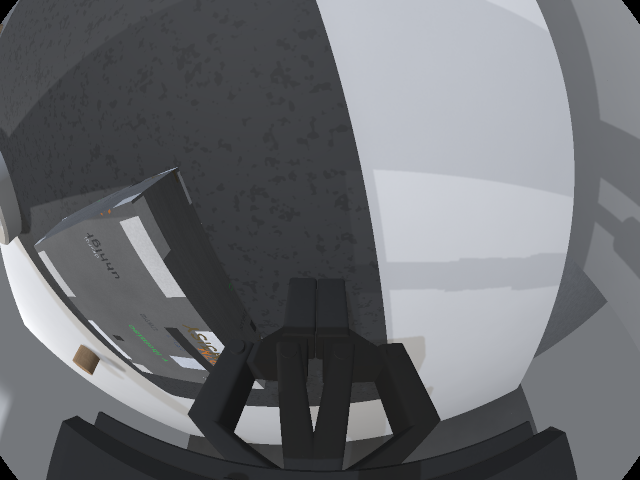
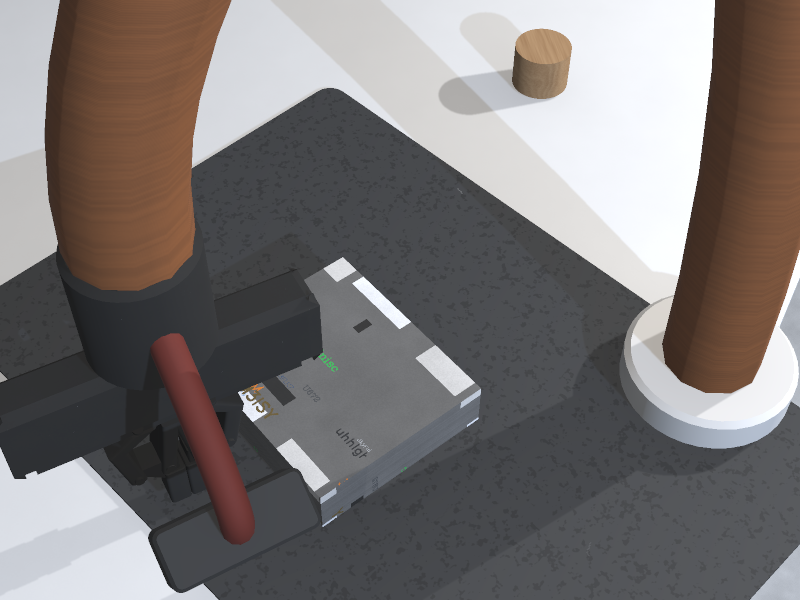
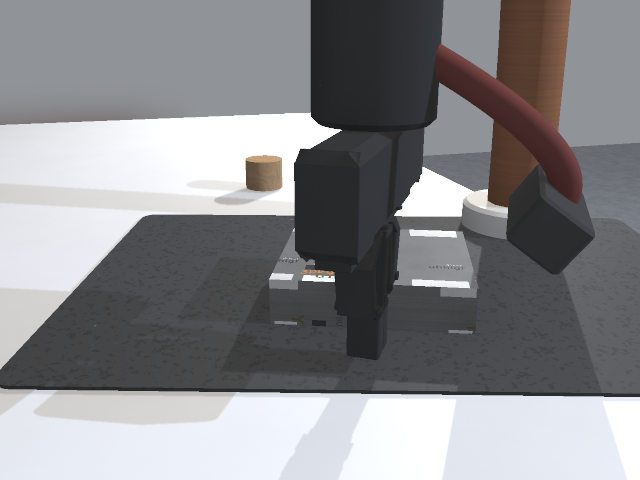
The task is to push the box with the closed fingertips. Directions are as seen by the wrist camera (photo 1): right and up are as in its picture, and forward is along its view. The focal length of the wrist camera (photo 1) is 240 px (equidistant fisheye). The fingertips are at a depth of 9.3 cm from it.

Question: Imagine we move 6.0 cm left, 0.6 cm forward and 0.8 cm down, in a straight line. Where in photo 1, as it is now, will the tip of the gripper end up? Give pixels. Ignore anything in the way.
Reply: (189, 300)

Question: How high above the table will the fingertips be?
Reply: 0.8 cm

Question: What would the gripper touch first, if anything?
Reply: The box

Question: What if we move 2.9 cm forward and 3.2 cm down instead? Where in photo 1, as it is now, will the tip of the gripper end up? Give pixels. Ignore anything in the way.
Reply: (317, 337)

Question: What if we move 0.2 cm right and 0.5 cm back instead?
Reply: (320, 294)

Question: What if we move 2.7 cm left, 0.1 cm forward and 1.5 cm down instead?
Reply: (252, 325)
